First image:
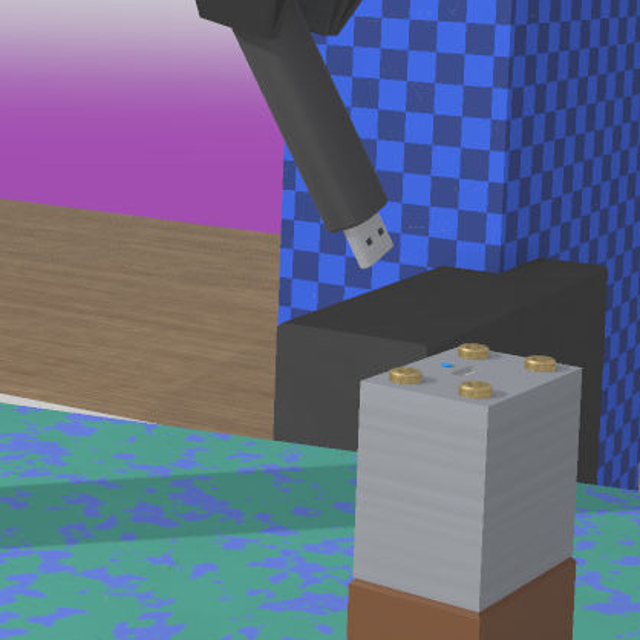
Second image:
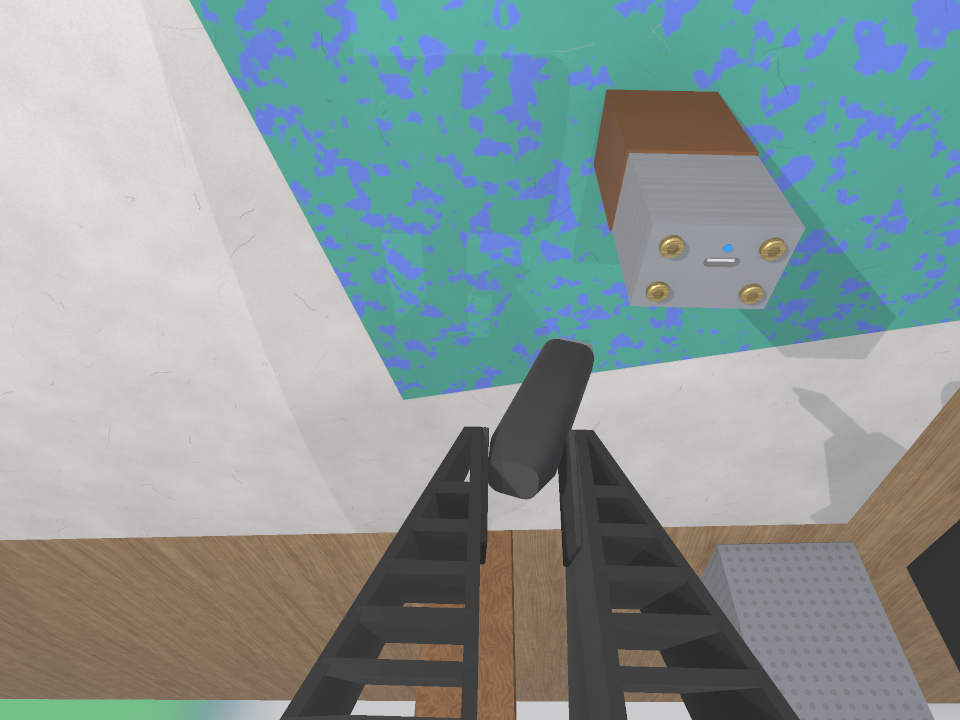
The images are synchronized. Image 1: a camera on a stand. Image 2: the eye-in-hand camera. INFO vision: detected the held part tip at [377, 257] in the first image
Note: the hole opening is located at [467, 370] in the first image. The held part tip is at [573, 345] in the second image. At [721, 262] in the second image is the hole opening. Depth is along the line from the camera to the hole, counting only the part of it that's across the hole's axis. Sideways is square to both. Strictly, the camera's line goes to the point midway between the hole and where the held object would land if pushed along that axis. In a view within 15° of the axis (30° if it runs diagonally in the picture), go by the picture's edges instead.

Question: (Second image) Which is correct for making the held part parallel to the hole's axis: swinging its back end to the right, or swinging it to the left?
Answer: Right
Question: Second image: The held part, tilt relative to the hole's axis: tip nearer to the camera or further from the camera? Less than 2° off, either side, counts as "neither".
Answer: Further
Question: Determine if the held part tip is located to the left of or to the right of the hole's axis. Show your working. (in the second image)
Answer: Tip at [573, 345], hole at [721, 262]
Gap along the axis ≈ 25.4 mm
Pushed straight in, it lands at [563, 271]
Its miss has a component of 154.1 px to the left
Scale that way ≈ 4.35 px/mm
Offset = 154.1 / 4.35 = 35.4 mm
Answer: Left
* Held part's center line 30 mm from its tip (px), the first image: [295, 82]
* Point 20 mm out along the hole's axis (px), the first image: [472, 256]
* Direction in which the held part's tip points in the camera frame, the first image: [0.42, 0.90, 0.15]
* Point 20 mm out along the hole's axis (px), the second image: [747, 318]
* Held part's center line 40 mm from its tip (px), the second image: [527, 445]
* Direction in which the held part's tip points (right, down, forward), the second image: [0.32, -0.41, 0.85]
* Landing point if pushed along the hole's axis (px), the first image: [371, 418]
